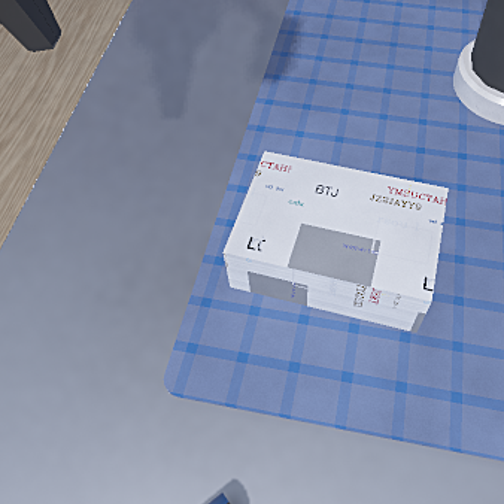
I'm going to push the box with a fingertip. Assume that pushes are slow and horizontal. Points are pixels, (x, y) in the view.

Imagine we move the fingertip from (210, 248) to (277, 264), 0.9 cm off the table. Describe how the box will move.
It slides, and turns counterclockwise by about 10° (seen from above).
